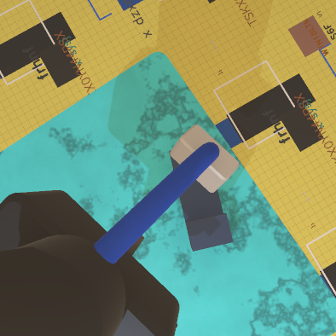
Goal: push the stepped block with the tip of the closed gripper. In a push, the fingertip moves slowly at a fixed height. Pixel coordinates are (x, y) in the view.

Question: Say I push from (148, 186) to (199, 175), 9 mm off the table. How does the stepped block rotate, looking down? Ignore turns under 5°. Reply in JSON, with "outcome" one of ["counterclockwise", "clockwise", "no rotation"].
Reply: {"outcome": "clockwise"}
